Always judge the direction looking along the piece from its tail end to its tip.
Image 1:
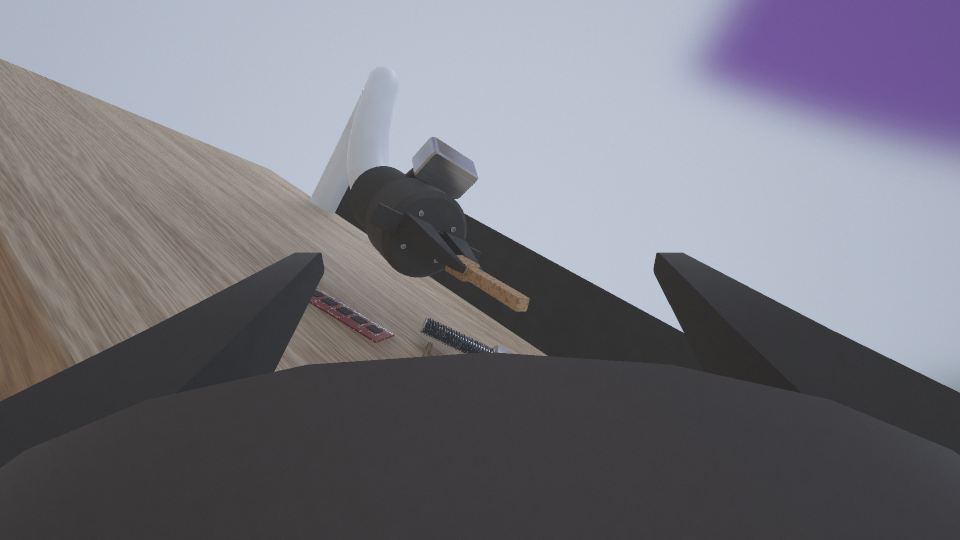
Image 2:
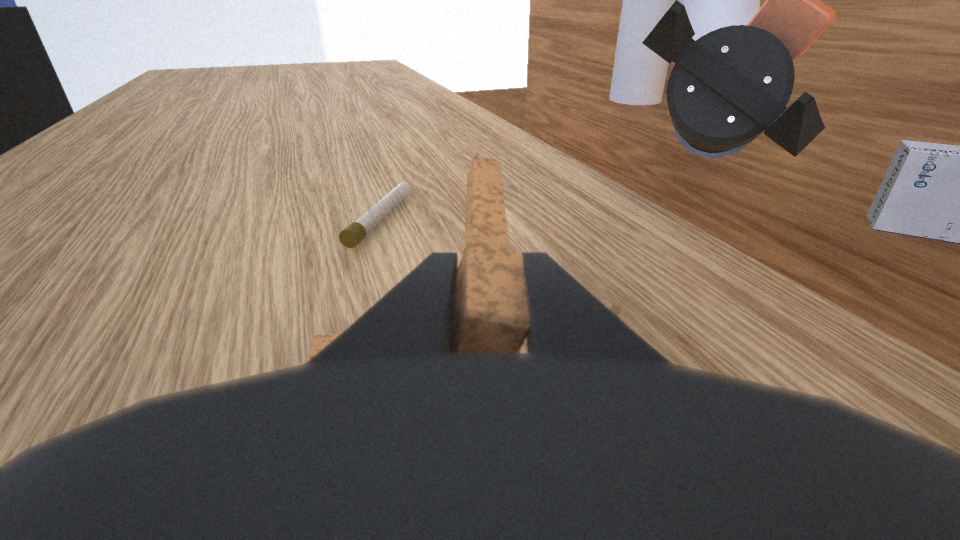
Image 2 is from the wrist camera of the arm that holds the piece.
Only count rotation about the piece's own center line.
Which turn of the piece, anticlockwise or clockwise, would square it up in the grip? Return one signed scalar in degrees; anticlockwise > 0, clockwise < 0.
18

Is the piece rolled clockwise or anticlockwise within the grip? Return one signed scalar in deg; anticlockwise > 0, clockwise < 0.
-18
